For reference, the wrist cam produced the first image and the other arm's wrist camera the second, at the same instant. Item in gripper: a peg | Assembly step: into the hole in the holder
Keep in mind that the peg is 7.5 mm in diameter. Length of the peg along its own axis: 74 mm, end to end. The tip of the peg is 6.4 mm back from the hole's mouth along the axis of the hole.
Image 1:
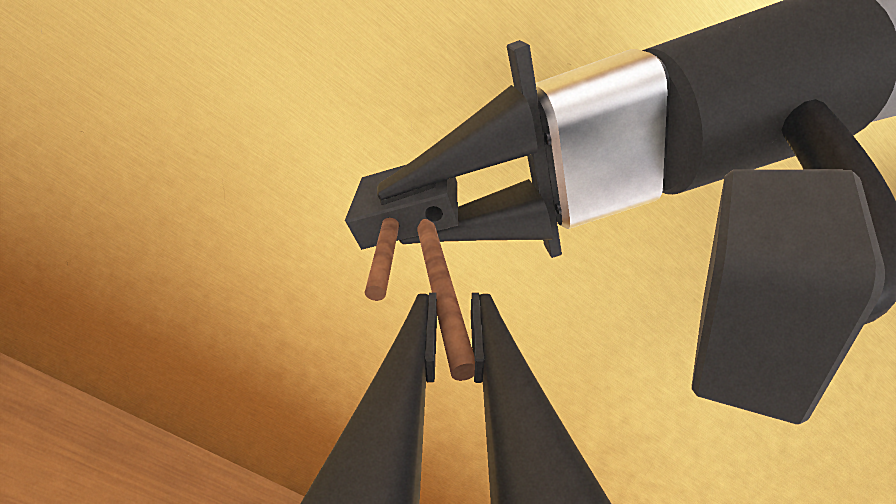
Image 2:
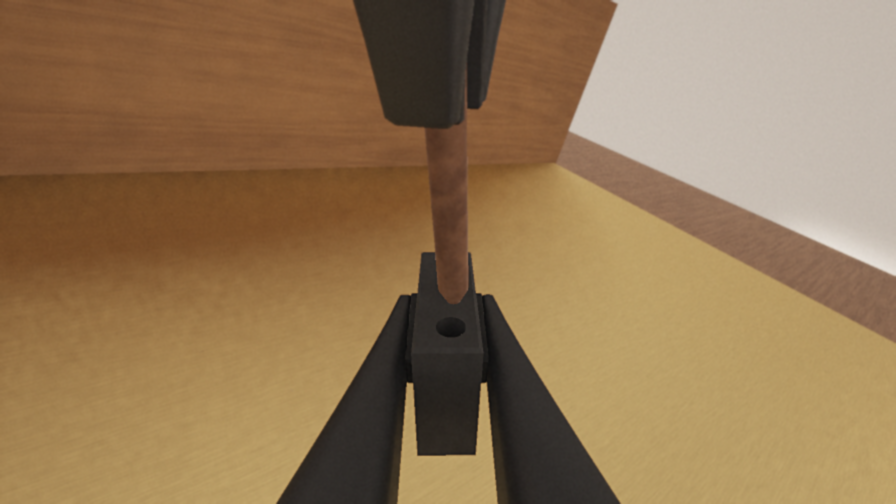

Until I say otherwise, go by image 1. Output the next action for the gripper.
Swing the peg's tail end 11.4° left, pivoting on its tip. Shift the peg 3.5 mm right and 0.7 mm to the near side. Then push it straight in.
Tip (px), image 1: x=424, y=222
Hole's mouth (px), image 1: x=433, y=213
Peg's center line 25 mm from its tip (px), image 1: x=434, y=259
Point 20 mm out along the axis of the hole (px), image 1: x=431, y=241
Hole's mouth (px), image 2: x=450, y=327
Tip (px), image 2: x=453, y=298
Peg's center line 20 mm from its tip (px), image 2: x=450, y=238
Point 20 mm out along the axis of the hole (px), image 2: x=451, y=260
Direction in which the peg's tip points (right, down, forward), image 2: [0.04, 0.75, 0.66]
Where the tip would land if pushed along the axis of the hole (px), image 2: x=453, y=318
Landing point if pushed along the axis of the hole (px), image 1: x=425, y=214

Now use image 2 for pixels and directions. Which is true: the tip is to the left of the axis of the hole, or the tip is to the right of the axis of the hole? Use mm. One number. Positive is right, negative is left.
0.6
